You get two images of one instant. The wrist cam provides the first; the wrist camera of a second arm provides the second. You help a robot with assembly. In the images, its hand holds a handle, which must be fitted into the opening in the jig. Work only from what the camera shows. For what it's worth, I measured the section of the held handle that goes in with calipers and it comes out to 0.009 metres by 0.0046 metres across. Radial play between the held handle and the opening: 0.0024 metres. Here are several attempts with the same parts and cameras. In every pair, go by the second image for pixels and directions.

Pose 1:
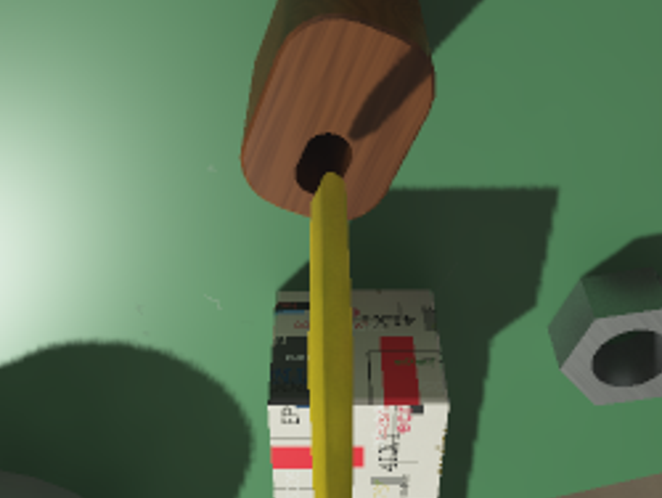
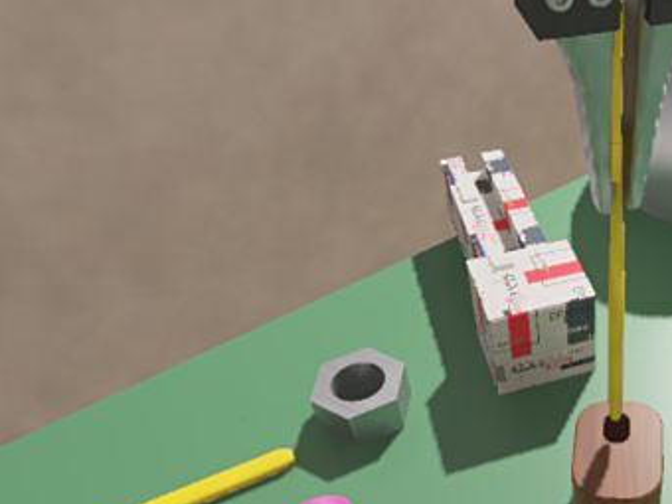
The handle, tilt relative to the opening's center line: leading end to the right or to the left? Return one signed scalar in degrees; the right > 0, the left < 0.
0

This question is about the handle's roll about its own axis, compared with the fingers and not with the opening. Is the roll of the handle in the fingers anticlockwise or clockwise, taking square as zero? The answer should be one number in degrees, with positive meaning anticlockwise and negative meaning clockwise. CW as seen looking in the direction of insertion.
-22

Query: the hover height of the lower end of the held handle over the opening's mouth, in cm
0.84 cm

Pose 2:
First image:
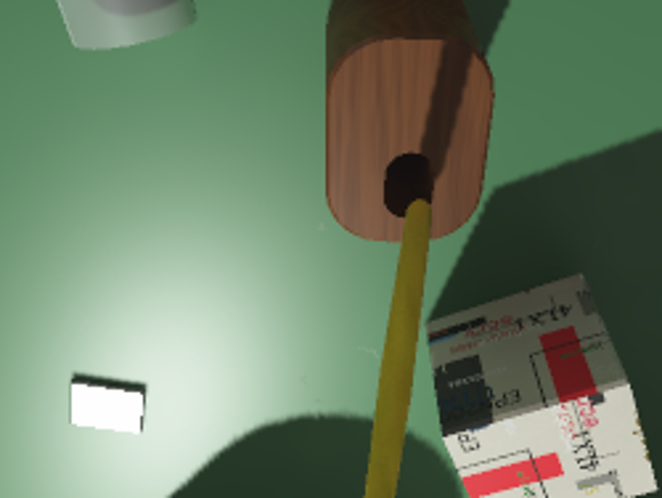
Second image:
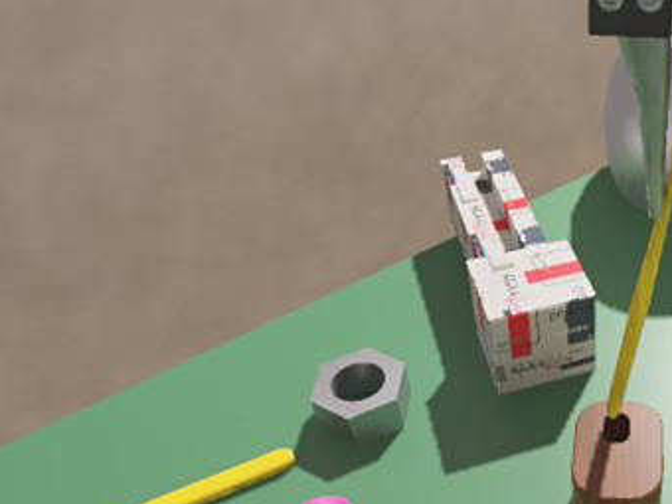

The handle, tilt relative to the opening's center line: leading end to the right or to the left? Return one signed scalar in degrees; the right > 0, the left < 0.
-9

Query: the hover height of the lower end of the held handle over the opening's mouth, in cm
0.47 cm

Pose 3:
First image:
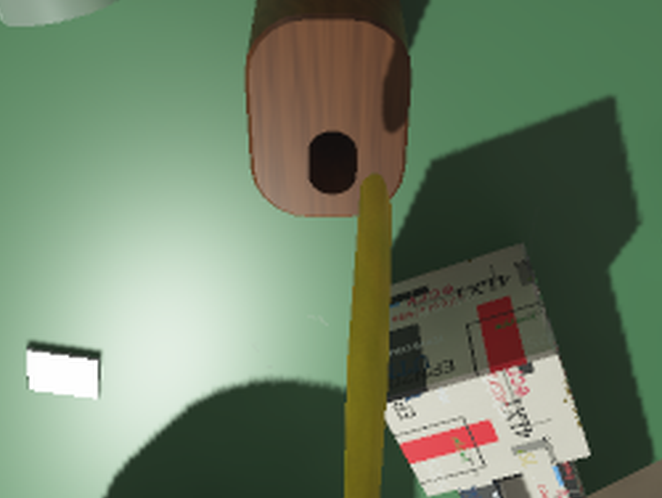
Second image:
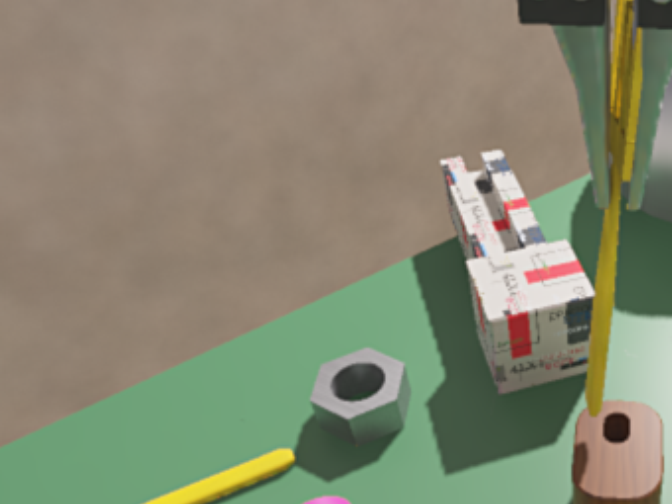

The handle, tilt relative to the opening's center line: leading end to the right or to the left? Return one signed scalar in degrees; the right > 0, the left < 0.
-4

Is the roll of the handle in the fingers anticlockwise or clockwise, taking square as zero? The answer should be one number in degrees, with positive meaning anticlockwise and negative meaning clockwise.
16

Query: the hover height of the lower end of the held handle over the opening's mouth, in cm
0.86 cm
